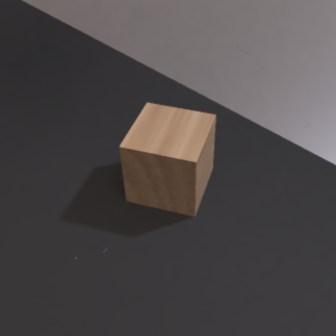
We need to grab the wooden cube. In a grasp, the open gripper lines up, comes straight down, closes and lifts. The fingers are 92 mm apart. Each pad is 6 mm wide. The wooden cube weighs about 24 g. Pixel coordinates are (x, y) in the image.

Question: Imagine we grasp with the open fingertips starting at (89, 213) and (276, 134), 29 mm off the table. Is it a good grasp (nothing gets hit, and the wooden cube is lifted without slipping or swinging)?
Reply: No.
